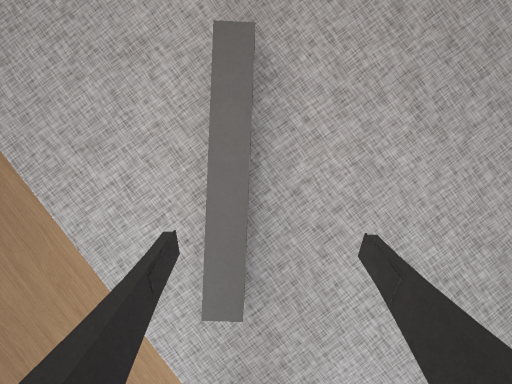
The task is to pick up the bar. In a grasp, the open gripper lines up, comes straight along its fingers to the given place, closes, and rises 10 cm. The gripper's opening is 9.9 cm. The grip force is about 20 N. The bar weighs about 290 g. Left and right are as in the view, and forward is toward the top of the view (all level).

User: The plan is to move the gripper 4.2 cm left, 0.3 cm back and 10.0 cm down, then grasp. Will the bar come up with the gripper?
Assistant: Yes.

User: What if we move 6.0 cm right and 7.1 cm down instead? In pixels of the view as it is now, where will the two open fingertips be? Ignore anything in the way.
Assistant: [275, 221] and [386, 223]

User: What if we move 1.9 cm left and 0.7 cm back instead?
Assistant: [142, 254] and [326, 256]

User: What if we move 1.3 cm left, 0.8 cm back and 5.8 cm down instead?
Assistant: [186, 233] and [308, 235]

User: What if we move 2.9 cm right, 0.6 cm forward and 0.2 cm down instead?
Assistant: [232, 229] and [411, 232]
